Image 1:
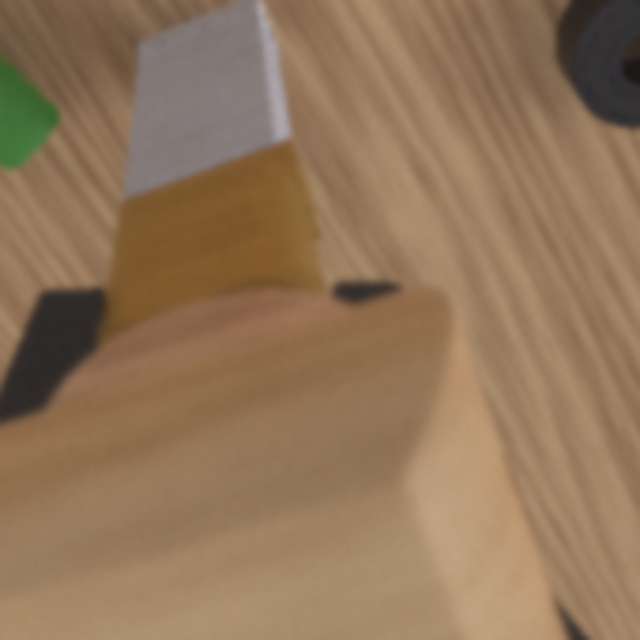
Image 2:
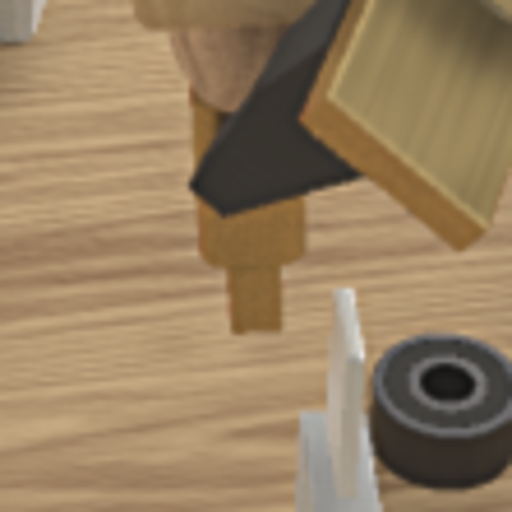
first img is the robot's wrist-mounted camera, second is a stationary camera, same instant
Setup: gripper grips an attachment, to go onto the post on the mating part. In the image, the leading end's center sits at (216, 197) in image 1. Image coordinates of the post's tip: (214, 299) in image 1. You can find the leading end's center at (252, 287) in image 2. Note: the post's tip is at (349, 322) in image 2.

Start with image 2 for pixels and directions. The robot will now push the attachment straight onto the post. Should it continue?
Not yet. Swing the attachment's back end 4° right, pivoting on its leading end. Move the attachment 13 mm right and 4 mm toward the camera. Then guide it straight on.

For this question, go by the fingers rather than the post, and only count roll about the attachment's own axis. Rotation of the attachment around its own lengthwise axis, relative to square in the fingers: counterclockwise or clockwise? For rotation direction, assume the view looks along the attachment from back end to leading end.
counterclockwise
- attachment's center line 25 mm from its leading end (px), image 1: (218, 306)
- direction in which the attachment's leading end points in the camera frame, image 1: [0.04, -0.46, 0.89]
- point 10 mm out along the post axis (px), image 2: (353, 265)
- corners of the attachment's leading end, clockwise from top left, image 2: (222, 242), (274, 239), (284, 333), (230, 336)
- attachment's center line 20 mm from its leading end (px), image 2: (248, 171)
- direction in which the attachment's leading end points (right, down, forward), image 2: [0.06, 0.85, 0.53]
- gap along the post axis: 2 mm
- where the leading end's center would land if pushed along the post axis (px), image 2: (252, 297)
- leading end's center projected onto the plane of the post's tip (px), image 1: (216, 189)
